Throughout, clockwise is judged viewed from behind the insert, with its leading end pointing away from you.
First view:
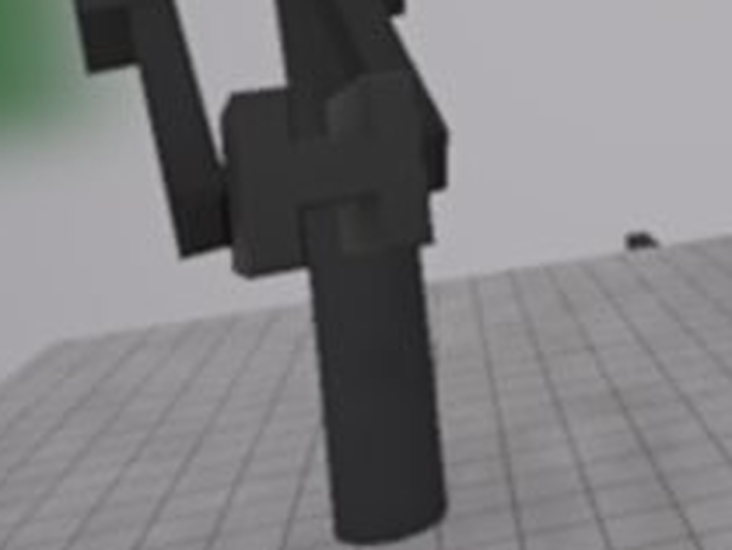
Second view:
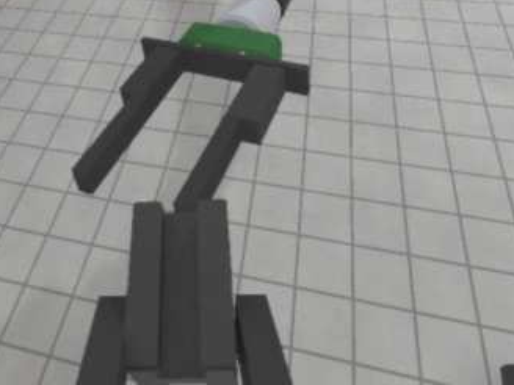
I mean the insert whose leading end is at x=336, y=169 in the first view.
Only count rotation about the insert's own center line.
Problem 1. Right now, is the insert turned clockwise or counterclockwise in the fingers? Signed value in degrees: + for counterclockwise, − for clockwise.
+5
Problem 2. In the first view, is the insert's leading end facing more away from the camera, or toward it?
Toward
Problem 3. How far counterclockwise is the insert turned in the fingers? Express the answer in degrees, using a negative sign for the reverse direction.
+5
